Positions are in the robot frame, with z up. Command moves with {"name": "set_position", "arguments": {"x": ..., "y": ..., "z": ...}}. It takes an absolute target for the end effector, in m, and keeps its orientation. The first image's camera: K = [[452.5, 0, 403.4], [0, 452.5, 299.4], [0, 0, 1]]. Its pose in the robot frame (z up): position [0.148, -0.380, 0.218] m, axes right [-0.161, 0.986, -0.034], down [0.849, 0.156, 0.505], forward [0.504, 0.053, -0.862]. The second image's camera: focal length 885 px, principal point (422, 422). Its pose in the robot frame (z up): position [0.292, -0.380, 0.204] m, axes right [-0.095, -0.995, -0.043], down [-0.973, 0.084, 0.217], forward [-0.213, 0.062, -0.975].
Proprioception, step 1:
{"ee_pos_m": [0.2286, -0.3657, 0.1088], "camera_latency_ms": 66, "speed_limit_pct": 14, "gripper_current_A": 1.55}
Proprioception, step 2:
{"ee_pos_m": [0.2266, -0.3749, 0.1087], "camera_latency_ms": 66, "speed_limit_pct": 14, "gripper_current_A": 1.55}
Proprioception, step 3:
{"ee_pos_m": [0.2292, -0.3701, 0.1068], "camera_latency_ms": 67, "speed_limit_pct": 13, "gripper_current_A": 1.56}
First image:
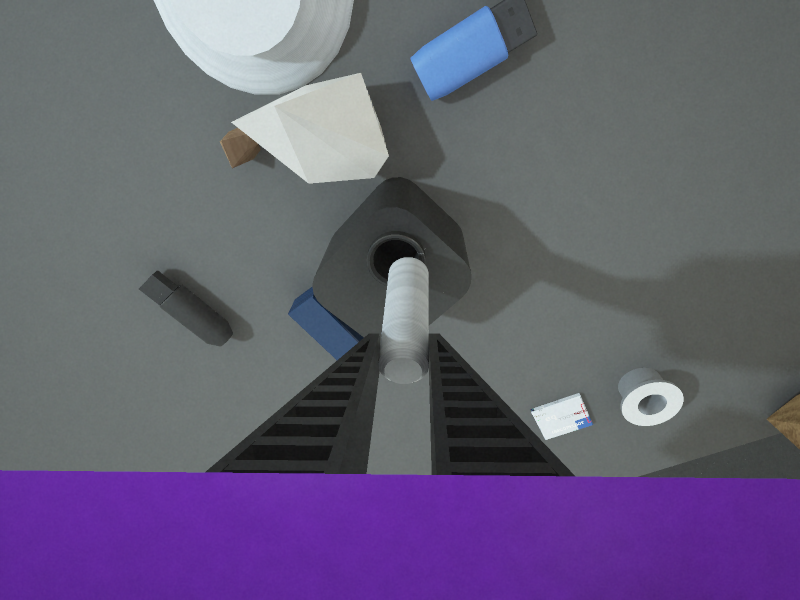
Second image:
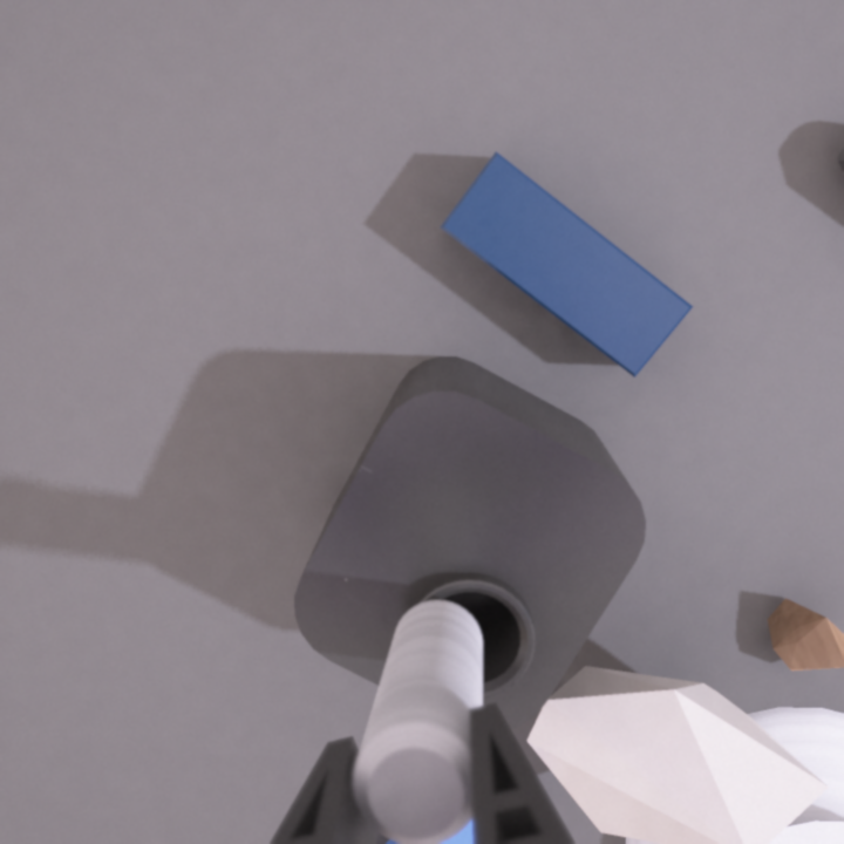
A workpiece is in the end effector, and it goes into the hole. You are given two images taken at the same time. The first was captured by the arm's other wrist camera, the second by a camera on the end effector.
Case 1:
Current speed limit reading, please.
13%

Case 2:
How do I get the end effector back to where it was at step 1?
{"name": "set_position", "arguments": {"x": 0.2286, "y": -0.3657, "z": 0.1088}}
